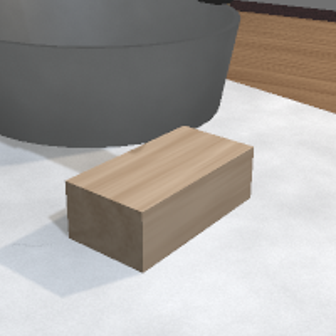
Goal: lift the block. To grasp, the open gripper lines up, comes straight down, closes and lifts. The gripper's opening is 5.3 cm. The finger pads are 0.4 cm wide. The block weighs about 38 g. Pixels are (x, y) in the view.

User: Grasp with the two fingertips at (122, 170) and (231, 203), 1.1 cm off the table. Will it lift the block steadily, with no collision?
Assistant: Yes
